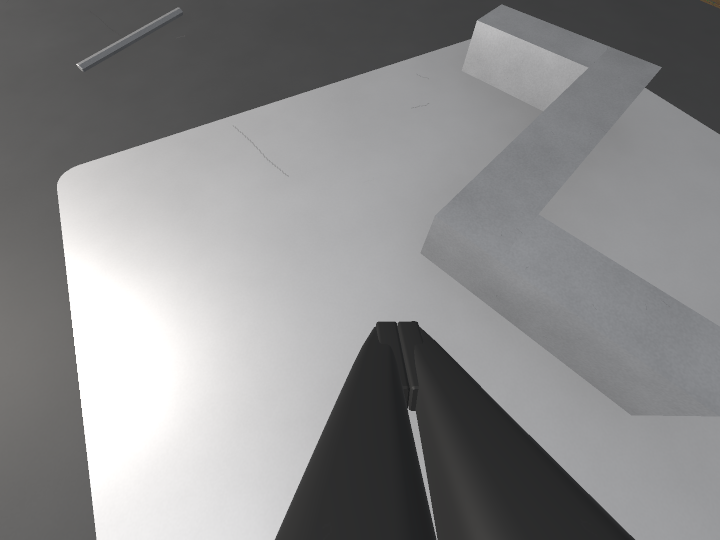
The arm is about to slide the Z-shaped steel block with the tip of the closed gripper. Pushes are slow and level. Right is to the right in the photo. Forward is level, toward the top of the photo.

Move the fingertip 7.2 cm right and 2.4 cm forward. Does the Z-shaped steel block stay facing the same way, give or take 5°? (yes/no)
no

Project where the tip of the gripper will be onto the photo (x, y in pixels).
(579, 269)

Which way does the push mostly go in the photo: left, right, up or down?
right

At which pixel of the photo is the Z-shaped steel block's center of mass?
(548, 154)

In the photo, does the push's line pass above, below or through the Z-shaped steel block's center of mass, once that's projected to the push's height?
Below it
